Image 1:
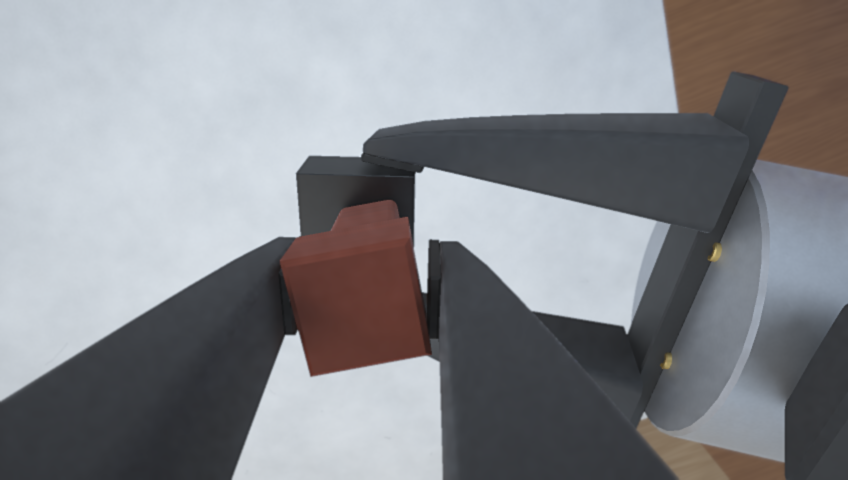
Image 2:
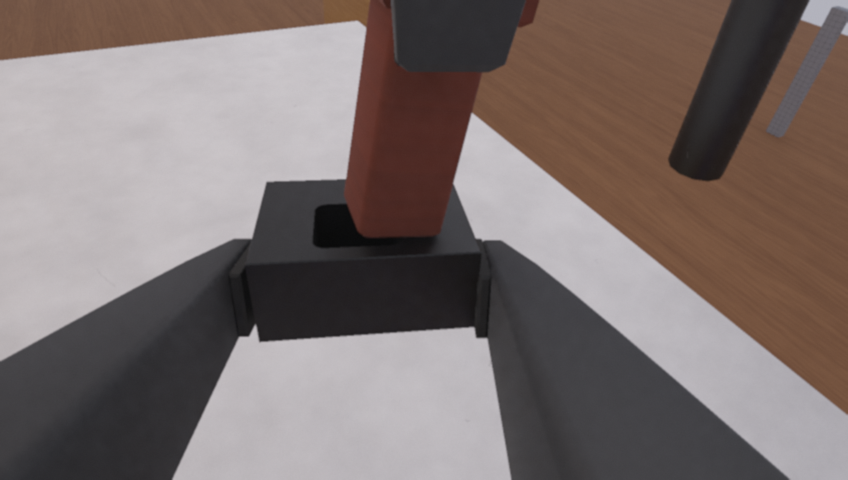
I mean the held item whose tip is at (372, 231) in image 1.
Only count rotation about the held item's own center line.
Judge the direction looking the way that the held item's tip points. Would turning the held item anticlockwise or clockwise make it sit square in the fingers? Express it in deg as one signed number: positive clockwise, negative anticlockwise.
12
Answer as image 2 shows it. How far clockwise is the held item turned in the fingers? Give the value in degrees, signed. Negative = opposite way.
-12
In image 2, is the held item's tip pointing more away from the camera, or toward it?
Away
